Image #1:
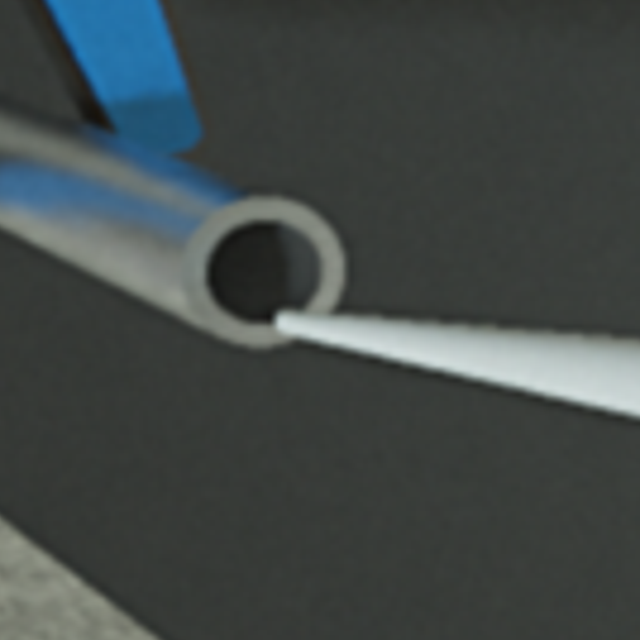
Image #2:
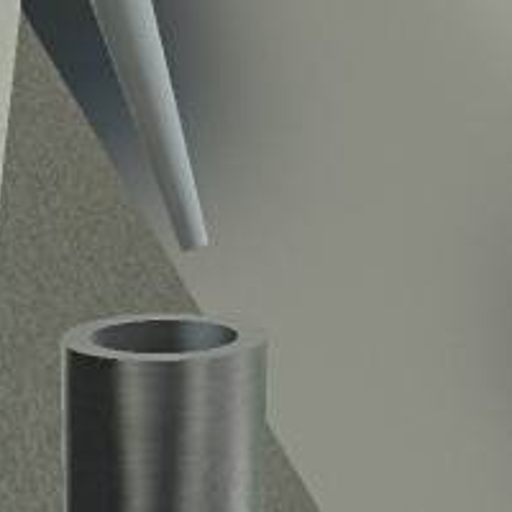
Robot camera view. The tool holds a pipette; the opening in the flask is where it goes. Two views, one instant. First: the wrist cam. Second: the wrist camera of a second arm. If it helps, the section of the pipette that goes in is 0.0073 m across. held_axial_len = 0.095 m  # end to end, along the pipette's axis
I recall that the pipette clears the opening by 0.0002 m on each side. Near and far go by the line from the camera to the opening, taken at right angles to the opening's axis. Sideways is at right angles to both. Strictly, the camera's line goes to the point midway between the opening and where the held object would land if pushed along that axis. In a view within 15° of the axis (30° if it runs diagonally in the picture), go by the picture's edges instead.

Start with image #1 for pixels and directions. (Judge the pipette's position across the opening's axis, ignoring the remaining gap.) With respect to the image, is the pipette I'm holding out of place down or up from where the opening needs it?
down

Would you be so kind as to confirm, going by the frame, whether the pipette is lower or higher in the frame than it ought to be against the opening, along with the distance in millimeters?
Lower, 2.5 mm

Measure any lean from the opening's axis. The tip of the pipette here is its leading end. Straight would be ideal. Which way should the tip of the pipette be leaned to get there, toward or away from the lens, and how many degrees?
Away from the lens, 12°

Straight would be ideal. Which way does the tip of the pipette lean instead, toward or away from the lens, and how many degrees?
Toward the lens, 12°

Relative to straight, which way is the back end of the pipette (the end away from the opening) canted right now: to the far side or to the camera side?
Far side

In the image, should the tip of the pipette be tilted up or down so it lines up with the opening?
up

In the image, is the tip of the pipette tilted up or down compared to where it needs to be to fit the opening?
down
